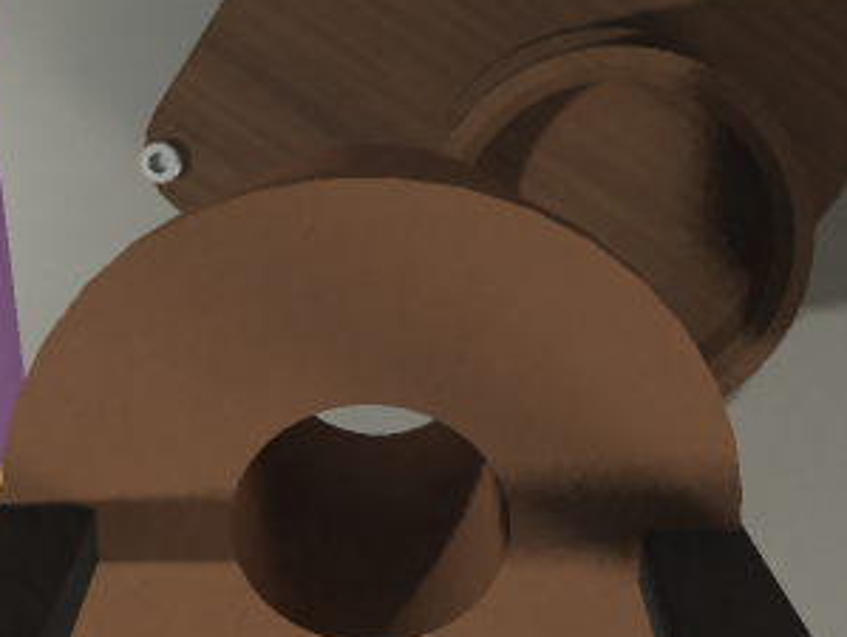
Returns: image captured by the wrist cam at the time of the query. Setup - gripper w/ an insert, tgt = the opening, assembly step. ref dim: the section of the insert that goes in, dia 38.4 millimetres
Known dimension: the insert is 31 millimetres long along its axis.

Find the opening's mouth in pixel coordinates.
(613, 243)
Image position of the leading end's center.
(377, 341)
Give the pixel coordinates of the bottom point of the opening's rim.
(608, 397)
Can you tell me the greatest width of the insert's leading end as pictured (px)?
410 px
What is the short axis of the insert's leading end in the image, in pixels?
370 px
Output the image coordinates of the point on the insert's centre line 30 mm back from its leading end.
(370, 523)
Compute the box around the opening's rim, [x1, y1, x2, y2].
[453, 81, 778, 397]
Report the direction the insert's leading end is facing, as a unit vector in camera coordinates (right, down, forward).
[0.01, -0.36, 0.93]
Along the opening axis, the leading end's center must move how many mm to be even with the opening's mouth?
Unclear when looking along the axis: probably 33 to 50 mm. A side view would help.
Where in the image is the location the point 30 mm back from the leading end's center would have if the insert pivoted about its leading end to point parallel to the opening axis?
(334, 454)
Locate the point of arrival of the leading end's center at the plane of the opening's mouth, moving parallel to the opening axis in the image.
(413, 249)
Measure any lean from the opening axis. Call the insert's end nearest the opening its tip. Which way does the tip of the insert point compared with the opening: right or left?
Left
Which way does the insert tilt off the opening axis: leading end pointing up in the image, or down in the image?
Up
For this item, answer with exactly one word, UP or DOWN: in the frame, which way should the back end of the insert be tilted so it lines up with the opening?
UP
